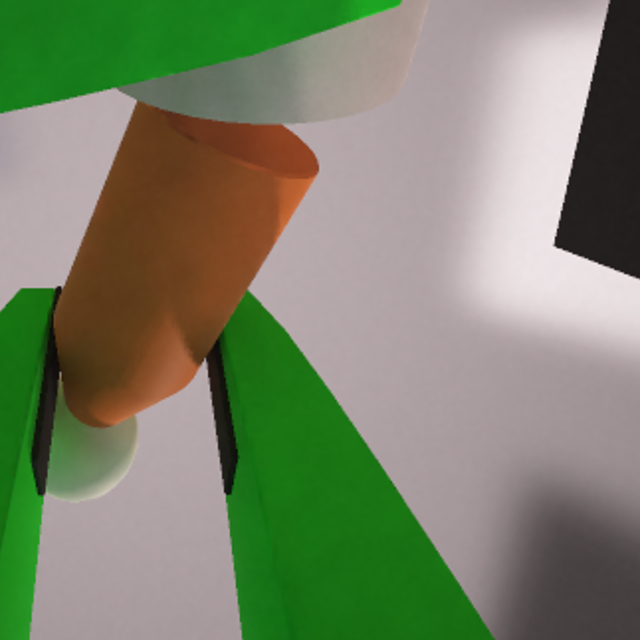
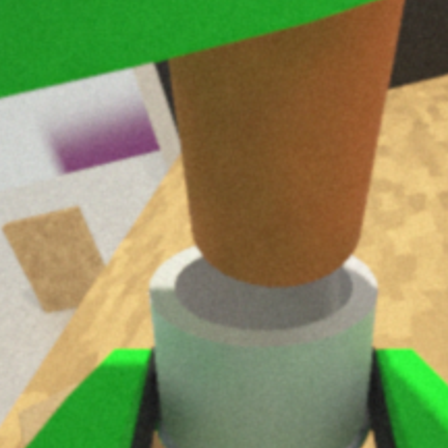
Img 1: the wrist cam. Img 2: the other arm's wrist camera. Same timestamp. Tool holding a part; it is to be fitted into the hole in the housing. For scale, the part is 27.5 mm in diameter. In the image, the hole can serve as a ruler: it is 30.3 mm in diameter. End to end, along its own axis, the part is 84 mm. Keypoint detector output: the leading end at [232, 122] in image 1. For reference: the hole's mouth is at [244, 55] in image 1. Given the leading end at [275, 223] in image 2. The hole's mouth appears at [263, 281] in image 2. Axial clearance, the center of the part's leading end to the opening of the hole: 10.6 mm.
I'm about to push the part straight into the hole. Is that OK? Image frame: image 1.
No. Tilt the part's back end 20° right and 10° farther from the camera, pivoting on its leading end. Move the part 2 mm closer to the camera. Then push it straight in.
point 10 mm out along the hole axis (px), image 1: [236, 125]
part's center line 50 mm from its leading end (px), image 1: [113, 362]
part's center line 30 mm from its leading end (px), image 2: [280, 50]
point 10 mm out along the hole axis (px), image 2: [263, 227]
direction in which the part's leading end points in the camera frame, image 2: [0.00, 0.65, 0.76]
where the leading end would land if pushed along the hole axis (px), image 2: [275, 280]
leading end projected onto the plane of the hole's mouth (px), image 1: [240, 49]
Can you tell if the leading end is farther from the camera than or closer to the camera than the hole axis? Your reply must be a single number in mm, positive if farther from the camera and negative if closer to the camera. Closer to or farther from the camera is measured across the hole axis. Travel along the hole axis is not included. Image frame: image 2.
0
